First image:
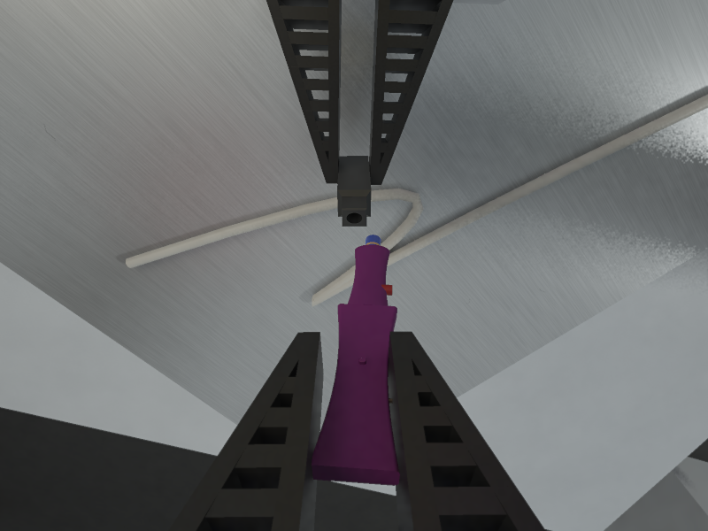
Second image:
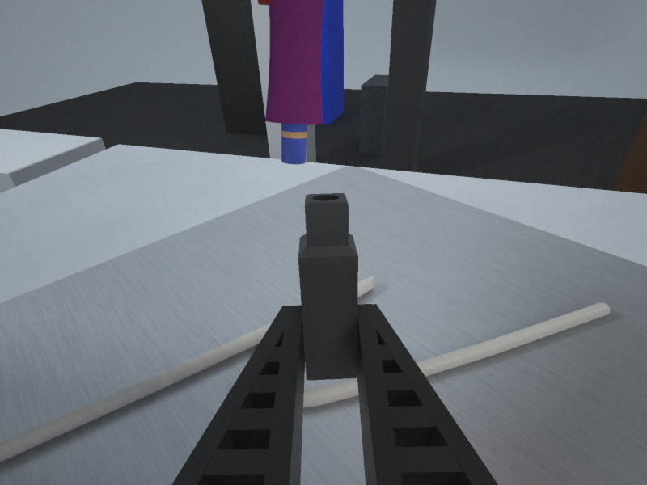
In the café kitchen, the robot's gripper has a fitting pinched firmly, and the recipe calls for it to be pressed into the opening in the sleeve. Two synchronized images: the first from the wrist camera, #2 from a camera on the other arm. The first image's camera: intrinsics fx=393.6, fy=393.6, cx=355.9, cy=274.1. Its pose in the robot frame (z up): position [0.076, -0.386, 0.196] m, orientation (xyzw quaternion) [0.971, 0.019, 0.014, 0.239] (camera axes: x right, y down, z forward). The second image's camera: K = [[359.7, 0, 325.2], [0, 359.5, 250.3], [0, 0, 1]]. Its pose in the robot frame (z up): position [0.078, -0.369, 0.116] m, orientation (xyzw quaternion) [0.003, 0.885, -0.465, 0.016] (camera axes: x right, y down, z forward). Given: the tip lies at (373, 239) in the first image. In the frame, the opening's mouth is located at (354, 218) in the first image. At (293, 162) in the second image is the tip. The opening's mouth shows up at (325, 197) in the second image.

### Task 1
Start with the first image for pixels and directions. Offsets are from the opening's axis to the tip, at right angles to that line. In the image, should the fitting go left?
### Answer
Yes
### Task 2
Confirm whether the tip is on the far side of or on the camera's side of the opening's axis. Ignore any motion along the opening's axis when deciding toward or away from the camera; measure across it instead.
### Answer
Far side
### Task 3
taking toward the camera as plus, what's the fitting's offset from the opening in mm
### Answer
-3.9 mm
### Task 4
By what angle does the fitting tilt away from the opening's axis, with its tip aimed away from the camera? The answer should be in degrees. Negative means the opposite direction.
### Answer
3.3
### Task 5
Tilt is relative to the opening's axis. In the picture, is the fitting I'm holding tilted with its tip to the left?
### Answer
No
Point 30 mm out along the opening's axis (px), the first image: (354, 284)
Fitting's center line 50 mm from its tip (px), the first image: (361, 379)
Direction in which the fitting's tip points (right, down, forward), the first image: [0.08, -0.56, 0.82]
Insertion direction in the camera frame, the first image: [-0.01, -0.61, 0.79]
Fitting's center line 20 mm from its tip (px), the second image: (295, 24)
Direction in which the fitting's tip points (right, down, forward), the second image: [-0.06, 0.88, 0.46]
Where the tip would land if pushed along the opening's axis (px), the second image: (295, 193)
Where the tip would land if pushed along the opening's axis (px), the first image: (372, 229)
